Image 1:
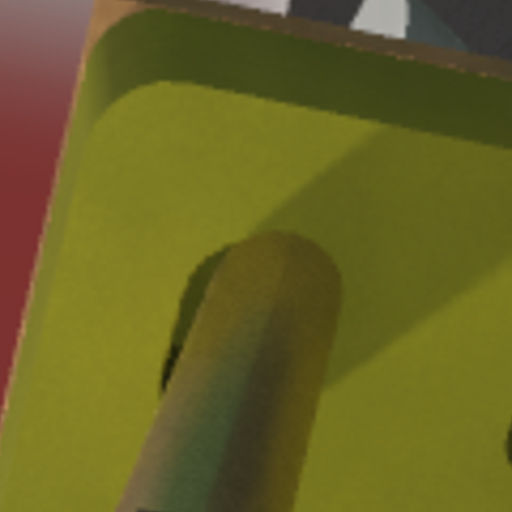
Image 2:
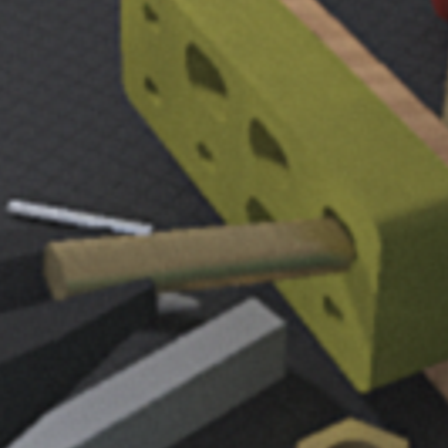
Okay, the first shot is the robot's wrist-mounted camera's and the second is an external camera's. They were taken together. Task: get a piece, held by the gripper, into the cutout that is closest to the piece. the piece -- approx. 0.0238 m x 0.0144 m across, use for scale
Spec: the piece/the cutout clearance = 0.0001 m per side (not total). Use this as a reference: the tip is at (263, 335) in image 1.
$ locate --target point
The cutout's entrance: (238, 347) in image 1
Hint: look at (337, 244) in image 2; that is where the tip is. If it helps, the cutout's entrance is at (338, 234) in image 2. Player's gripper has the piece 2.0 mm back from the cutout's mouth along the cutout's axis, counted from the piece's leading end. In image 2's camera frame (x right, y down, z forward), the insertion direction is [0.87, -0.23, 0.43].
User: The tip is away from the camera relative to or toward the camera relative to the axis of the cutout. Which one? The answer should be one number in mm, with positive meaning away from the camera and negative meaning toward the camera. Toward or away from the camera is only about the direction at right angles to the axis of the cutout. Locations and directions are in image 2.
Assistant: -0.5
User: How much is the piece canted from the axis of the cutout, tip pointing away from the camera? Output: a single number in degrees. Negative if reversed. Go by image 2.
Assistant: +5
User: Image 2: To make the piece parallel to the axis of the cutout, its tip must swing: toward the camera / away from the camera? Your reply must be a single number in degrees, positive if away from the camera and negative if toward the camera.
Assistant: -5
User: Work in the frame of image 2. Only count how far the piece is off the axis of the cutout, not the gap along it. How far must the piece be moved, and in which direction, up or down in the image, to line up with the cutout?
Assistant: 3.2 mm up
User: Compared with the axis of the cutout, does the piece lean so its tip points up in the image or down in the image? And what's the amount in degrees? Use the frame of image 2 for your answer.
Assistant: Down, 11°
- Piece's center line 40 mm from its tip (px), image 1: (211, 494)
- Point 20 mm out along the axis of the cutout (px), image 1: (252, 415)
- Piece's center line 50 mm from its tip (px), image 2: (208, 258)
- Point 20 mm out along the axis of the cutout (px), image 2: (289, 250)
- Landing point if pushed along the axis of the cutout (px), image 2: (342, 243)
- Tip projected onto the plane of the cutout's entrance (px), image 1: (261, 329)
